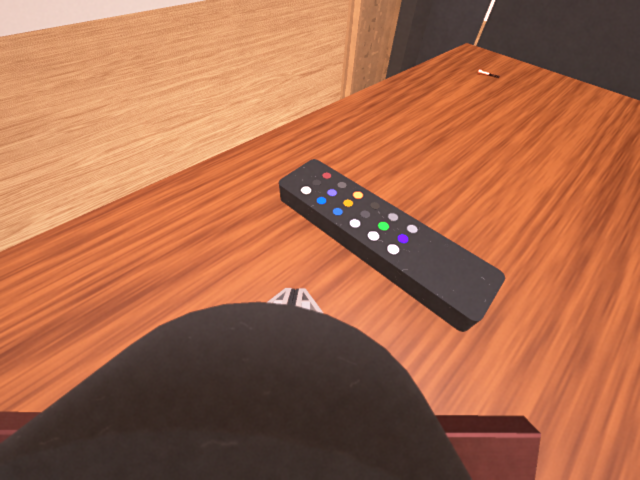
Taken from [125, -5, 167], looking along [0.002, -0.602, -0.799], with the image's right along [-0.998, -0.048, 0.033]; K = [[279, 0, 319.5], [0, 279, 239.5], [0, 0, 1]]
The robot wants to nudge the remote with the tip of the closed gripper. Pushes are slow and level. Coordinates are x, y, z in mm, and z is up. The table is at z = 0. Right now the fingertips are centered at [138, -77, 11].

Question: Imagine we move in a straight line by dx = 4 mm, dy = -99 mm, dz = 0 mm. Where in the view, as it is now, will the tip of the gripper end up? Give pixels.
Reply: [302, 186]

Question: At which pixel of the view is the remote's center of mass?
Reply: [376, 231]

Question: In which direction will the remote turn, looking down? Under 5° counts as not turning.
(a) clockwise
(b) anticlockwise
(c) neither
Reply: a
